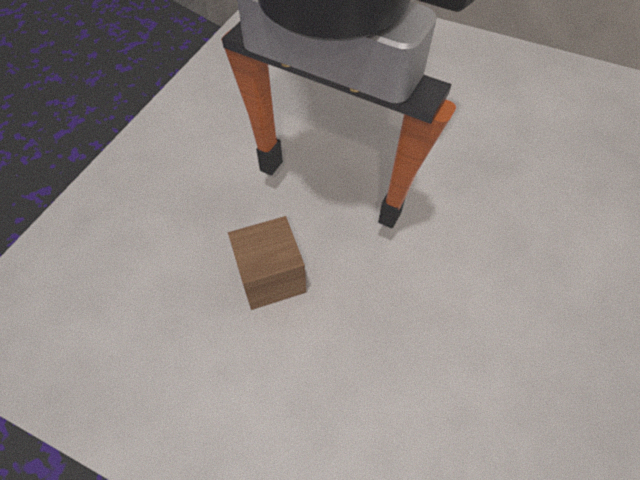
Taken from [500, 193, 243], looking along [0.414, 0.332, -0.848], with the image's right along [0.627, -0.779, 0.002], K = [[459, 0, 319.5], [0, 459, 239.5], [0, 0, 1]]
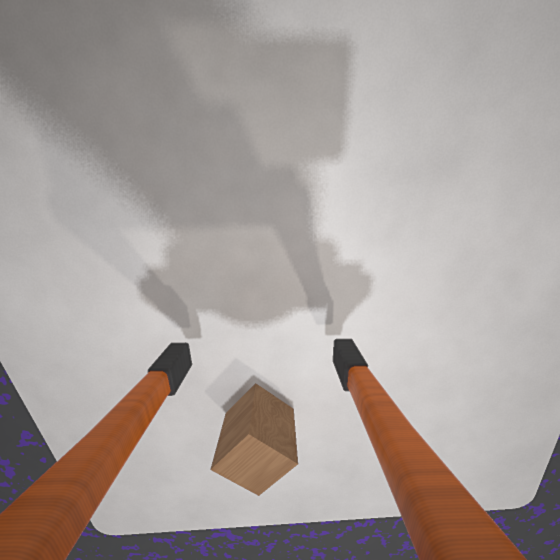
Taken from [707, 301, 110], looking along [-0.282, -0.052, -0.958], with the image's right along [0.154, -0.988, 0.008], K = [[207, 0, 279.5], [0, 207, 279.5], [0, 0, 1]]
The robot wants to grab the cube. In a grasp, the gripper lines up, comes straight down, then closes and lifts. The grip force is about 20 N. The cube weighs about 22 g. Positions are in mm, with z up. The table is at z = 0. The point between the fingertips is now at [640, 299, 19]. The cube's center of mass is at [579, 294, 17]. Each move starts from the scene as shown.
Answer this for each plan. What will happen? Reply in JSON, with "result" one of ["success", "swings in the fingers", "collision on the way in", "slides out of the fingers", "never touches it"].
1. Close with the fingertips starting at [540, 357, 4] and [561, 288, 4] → {"result": "collision on the way in"}
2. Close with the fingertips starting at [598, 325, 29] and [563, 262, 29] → {"result": "success"}
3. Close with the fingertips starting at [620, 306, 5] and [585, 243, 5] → {"result": "never touches it"}
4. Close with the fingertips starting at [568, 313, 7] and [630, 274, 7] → {"result": "success"}
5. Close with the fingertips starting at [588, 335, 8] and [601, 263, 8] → {"result": "slides out of the fingers"}
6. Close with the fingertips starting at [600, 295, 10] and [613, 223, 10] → {"result": "collision on the way in"}
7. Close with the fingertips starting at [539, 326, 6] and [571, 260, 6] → {"result": "slides out of the fingers"}
